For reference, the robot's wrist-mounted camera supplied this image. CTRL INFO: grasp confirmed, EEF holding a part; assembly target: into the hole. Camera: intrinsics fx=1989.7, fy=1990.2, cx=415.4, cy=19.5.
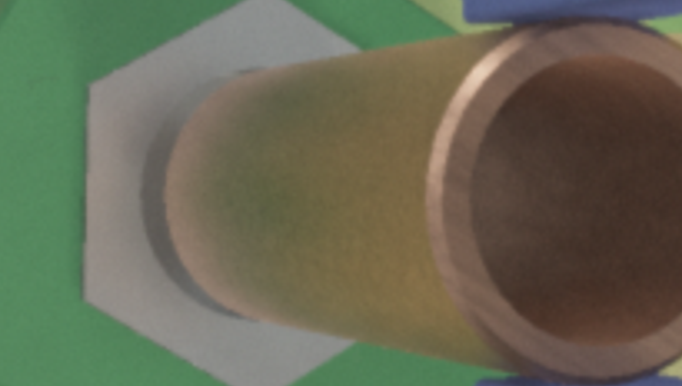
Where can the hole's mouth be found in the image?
[263, 194]
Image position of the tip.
[289, 194]
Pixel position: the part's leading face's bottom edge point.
[287, 323]
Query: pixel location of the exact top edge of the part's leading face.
[292, 66]
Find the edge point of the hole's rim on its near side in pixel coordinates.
[140, 192]
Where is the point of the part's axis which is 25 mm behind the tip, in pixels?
[369, 195]
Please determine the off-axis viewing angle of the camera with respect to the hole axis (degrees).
18
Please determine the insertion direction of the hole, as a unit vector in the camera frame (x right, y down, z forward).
[-0.38, 0.08, 0.92]
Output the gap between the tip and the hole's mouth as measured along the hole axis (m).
0.0106
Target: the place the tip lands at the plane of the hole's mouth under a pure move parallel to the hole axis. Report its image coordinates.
[260, 193]
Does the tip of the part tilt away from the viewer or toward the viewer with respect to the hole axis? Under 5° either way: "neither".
neither
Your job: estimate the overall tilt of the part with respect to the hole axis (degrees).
0
